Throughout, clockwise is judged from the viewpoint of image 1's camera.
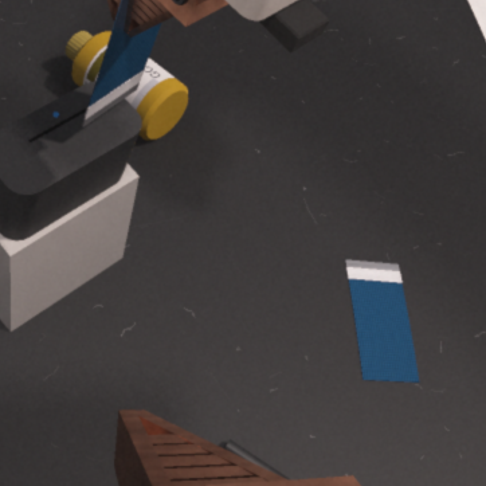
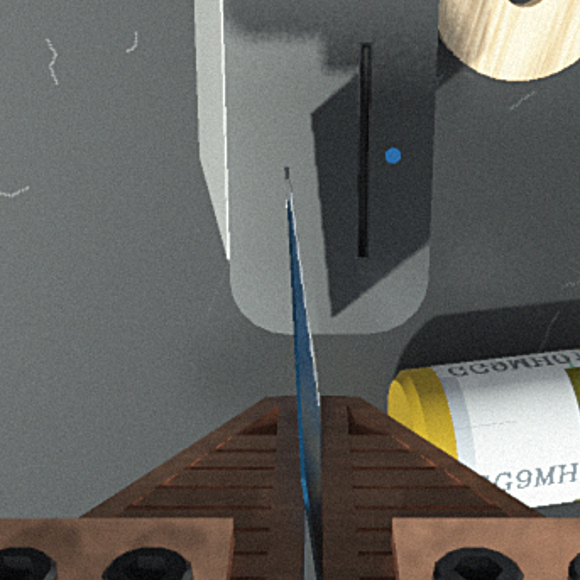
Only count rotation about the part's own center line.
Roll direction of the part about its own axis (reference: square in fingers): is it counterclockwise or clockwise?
counterclockwise
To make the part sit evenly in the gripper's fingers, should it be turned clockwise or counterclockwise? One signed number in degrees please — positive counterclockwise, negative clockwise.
-7
